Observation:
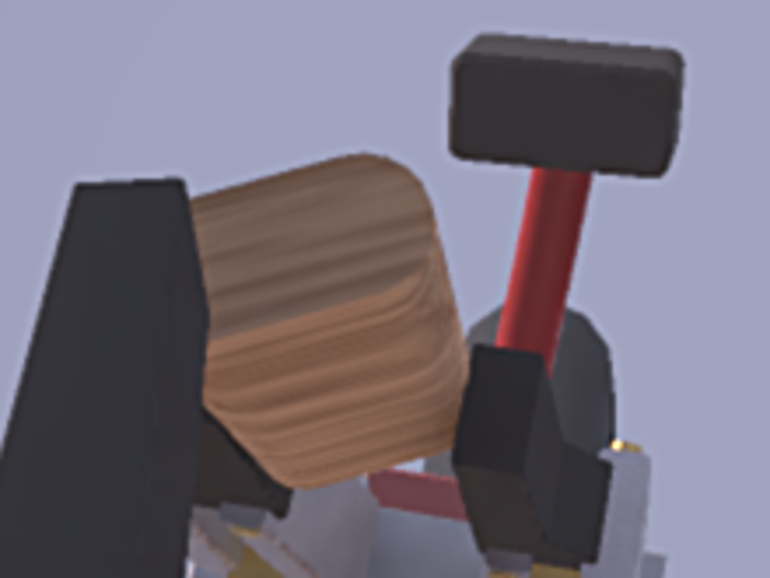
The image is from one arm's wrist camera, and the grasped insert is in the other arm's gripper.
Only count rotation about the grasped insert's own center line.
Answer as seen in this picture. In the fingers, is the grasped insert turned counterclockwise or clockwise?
Counterclockwise
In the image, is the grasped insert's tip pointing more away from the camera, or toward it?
Toward
